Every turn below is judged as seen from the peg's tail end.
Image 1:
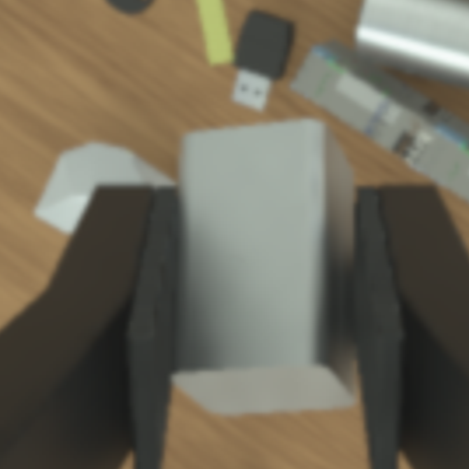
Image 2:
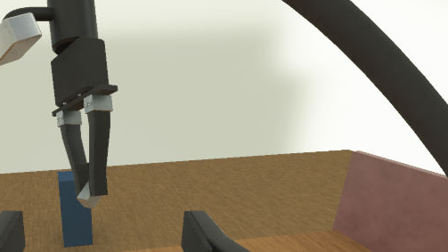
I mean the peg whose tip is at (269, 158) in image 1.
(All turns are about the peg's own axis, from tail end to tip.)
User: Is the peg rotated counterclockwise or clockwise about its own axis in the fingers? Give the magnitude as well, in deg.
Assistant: 15.9 degrees counterclockwise
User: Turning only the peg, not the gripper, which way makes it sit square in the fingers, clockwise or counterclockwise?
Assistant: clockwise
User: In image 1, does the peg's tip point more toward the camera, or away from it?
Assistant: away
